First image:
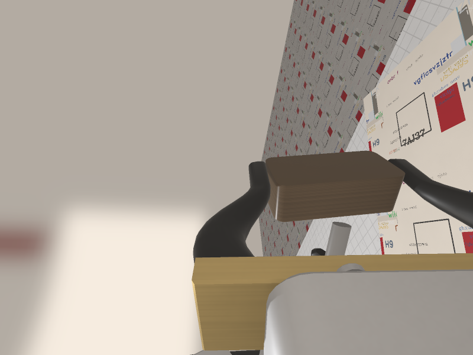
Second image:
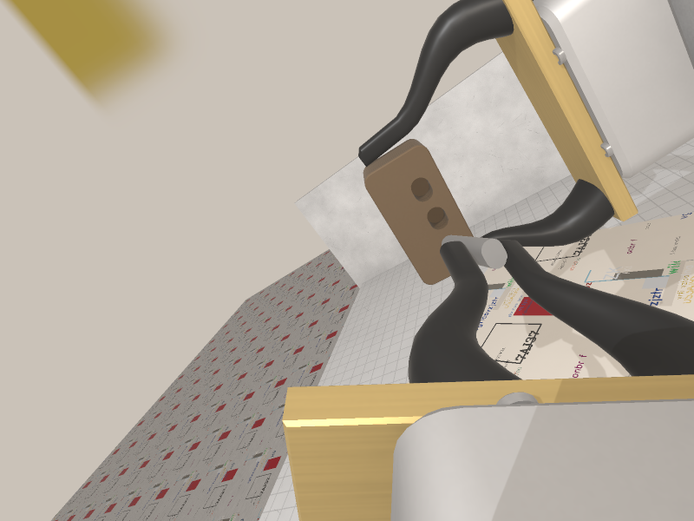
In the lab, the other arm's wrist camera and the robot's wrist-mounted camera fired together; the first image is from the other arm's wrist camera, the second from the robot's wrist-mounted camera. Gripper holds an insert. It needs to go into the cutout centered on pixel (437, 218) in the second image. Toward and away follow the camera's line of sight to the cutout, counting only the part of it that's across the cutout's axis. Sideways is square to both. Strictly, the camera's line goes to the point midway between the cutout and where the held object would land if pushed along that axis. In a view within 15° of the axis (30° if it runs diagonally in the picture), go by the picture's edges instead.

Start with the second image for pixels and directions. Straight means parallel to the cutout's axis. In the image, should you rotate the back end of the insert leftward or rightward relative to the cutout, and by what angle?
Leftward, 8°
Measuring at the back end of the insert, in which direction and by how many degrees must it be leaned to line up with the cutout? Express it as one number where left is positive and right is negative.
+8°
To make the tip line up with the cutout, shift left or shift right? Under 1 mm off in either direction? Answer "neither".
Left
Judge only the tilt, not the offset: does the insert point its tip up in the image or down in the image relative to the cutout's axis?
Down
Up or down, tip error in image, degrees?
Down 19°
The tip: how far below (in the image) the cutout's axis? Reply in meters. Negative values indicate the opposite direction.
+0.006
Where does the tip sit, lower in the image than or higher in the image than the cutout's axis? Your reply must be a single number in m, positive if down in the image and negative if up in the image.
+0.006
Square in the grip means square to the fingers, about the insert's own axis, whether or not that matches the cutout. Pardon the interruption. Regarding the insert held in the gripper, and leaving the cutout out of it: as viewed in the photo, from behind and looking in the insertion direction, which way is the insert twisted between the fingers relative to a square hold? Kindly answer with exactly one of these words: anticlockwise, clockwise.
anticlockwise
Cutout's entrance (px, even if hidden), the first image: (332, 205)
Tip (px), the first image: (341, 224)
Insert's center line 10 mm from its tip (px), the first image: (336, 245)
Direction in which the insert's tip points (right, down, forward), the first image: [0.15, -0.97, -0.19]
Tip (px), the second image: (452, 247)
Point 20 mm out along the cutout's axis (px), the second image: (452, 240)
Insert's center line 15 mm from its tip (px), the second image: (473, 250)
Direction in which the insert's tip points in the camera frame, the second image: [-0.13, -0.10, 0.99]
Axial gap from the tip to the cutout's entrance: 0.011 m
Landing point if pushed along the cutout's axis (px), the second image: (444, 234)
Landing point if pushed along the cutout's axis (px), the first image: (346, 203)
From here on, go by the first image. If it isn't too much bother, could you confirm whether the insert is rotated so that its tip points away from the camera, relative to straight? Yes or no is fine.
Yes
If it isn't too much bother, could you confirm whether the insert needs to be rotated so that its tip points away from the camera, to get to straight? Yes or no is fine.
No
